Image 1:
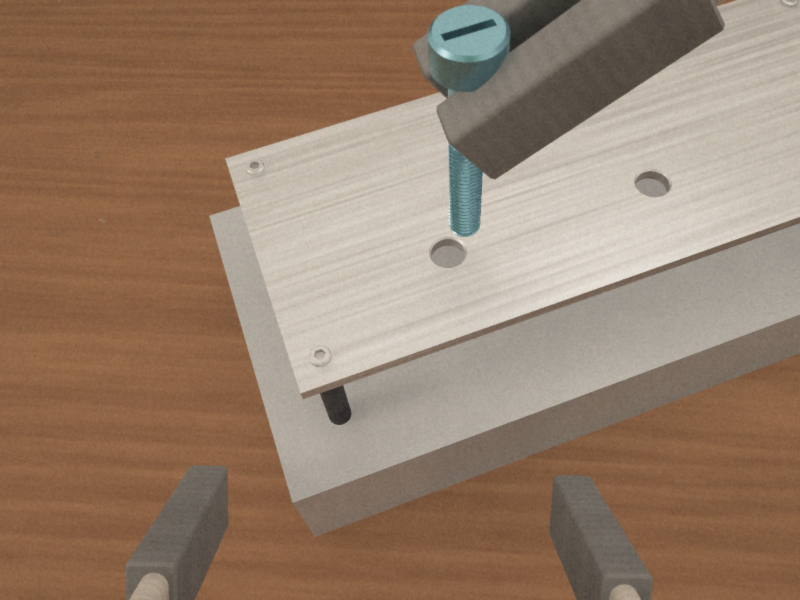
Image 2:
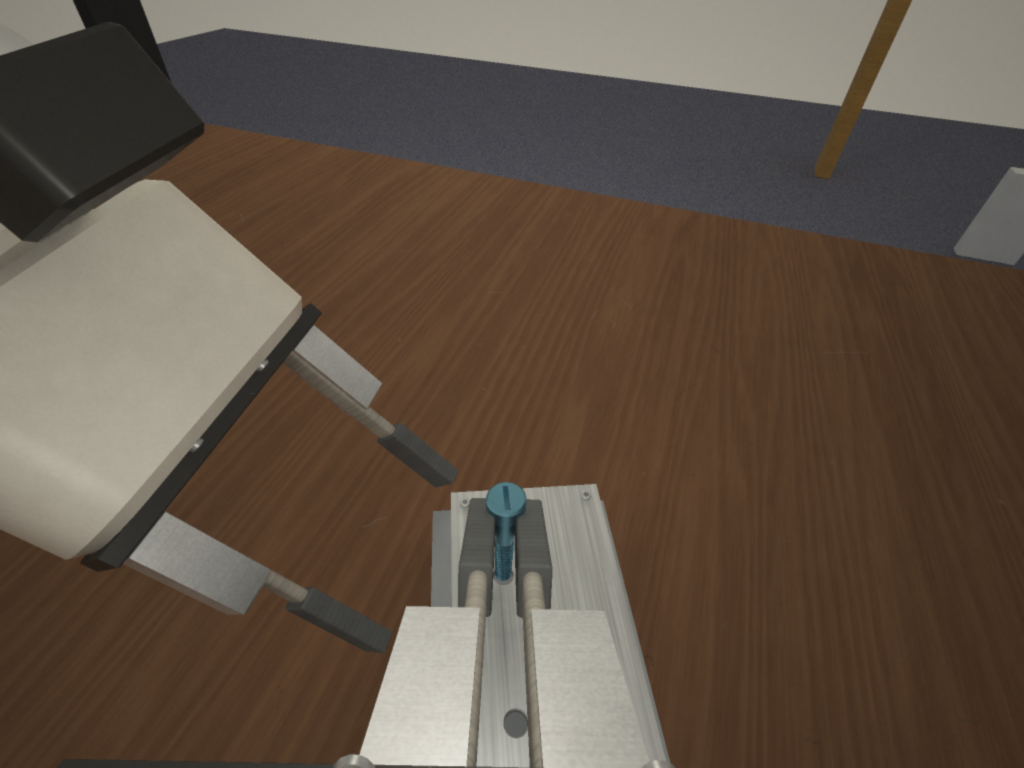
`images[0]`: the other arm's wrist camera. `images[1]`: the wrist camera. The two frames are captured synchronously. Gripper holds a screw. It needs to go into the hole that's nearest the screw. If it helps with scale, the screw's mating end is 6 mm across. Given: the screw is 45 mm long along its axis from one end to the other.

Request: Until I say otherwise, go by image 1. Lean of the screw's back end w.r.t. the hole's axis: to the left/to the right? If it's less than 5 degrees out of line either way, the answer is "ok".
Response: ok

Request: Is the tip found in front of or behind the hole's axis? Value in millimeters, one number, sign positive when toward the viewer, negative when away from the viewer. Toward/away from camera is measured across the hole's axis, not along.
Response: -0.6
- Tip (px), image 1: [464, 225]
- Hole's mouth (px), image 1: [448, 252]
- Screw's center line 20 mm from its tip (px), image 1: [466, 153]
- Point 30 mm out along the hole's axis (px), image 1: [446, 149]
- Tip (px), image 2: [503, 573]
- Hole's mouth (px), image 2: [503, 574]
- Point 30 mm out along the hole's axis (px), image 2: [505, 531]
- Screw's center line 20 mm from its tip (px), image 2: [504, 543]
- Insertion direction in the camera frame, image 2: [-0.03, 0.72, 0.69]
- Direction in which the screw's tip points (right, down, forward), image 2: [-0.03, 0.72, 0.69]
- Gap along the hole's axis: 8.1 mm
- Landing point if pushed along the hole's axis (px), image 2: [502, 583]
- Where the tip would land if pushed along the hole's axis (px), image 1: [464, 249]
